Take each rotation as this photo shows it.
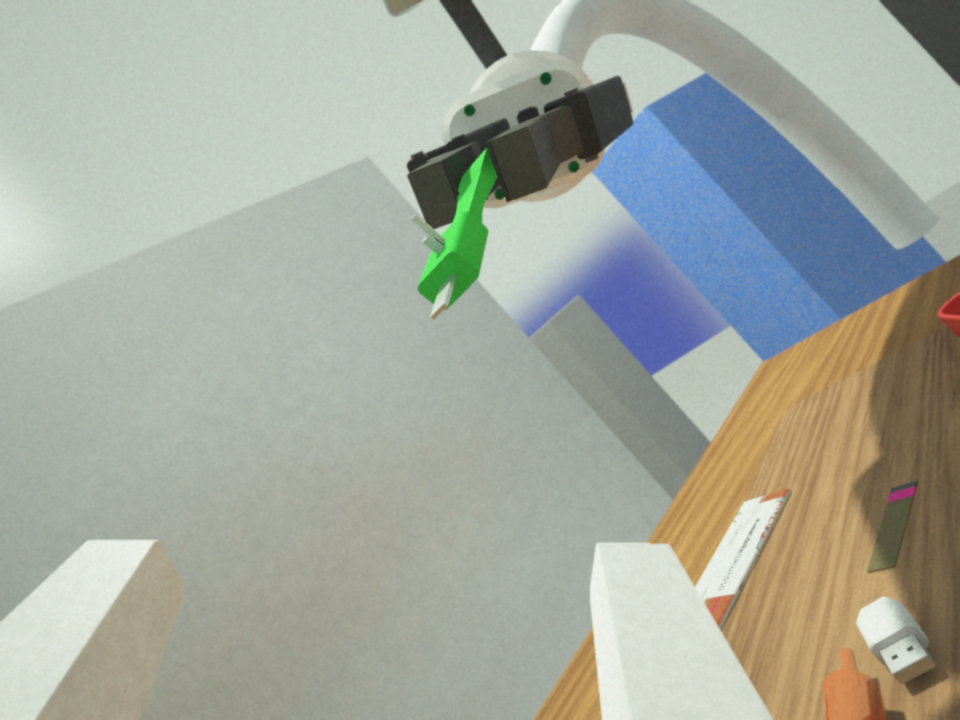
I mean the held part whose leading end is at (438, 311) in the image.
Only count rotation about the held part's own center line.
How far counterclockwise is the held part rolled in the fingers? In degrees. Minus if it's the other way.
27
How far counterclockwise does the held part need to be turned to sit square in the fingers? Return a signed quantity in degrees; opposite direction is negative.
-27
